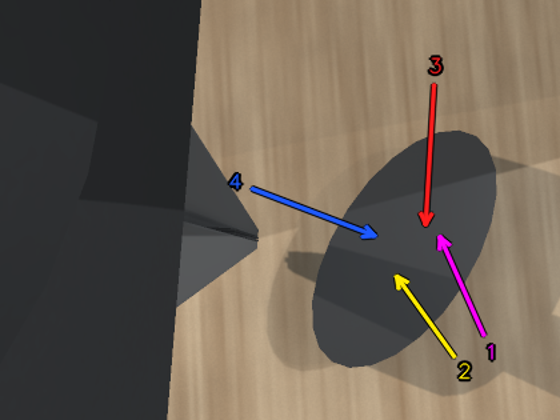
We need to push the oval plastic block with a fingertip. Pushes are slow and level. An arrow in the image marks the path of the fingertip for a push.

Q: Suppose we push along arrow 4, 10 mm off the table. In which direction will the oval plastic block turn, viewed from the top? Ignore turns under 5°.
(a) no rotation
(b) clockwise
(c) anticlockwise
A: a
